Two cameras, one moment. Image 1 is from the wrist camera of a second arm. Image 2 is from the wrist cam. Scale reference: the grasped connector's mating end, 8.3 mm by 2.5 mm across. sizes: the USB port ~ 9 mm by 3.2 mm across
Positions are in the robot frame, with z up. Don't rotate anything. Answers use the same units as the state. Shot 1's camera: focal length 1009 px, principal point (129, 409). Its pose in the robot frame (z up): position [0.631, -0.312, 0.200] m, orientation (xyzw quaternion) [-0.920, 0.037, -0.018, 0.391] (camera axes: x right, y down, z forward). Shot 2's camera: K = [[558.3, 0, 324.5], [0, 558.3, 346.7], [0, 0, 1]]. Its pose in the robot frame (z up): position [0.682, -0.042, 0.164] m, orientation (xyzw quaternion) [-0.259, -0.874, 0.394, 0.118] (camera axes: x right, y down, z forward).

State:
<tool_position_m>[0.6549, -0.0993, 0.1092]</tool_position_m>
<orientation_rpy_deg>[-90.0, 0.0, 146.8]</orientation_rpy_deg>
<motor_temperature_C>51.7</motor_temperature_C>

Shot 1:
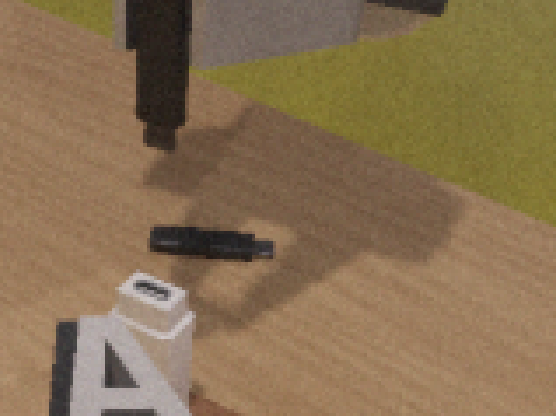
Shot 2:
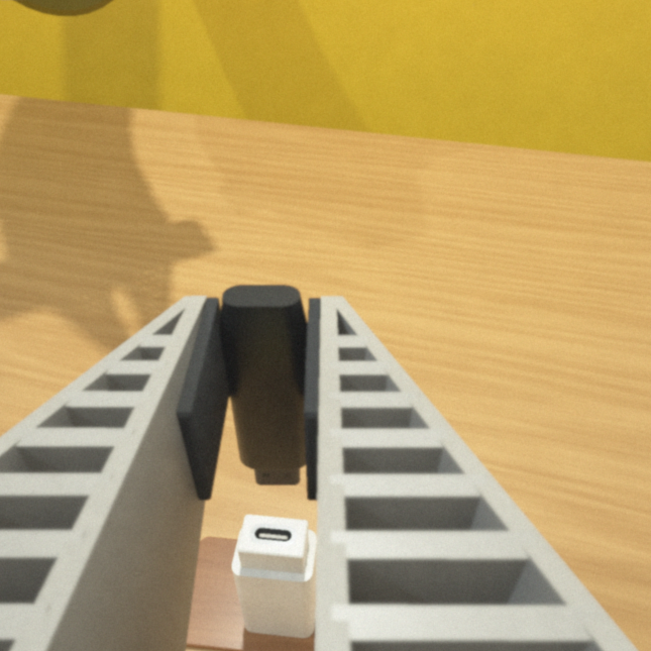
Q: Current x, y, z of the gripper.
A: [0.6549, -0.0993, 0.1092]

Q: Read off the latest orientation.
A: [-90.0, 0.0, 146.8]
